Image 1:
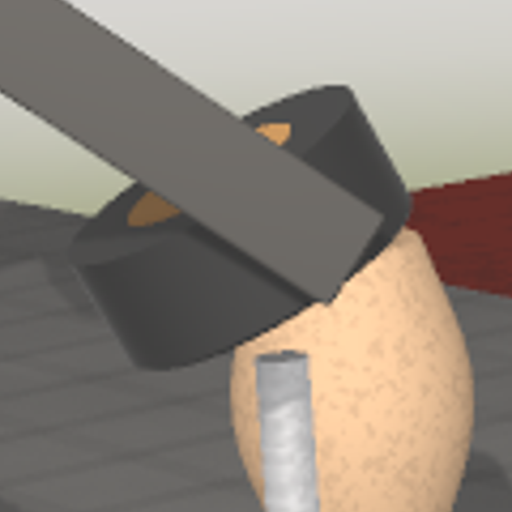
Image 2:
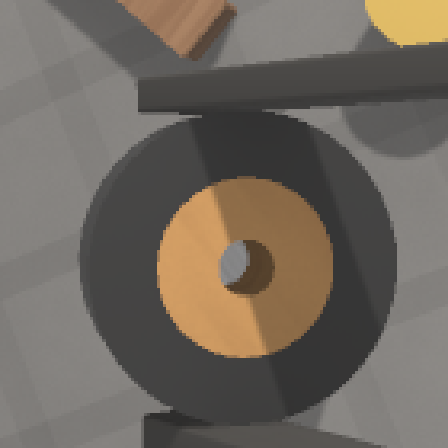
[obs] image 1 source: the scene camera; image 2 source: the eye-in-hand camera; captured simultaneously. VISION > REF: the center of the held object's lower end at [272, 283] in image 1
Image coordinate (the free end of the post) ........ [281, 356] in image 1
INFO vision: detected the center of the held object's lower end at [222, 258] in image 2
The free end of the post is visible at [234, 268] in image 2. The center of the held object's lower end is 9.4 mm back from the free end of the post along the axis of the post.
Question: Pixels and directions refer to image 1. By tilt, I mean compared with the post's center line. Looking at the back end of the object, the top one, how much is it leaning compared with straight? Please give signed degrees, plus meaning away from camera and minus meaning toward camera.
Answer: -5°
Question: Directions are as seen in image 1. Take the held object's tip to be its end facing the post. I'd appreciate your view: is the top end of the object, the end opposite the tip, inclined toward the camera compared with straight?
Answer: Yes
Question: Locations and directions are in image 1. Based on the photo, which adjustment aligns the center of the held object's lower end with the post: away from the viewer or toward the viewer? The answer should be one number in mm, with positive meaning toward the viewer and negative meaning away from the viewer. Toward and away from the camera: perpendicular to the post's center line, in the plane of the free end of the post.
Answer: -2.1
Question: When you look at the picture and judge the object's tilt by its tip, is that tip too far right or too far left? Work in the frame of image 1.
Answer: The tip is too far right.
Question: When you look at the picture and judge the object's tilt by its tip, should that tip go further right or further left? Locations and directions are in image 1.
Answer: The tip should go further left.
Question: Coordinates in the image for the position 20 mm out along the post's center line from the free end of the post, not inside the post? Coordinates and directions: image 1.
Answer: [269, 192]
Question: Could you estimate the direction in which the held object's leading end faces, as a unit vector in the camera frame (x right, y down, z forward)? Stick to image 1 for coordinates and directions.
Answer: [0.48, 0.78, 0.39]
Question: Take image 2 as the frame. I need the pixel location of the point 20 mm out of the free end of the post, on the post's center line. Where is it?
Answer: [195, 279]
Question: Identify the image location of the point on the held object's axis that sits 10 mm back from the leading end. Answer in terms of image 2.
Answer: [237, 264]
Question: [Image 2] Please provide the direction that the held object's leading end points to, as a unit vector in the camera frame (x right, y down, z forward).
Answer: [-0.20, -0.03, 0.98]
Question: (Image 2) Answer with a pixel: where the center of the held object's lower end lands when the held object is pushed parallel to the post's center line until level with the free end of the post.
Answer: [239, 254]
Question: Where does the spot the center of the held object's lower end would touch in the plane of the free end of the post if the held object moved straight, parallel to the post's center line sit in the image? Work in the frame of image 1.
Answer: [278, 360]
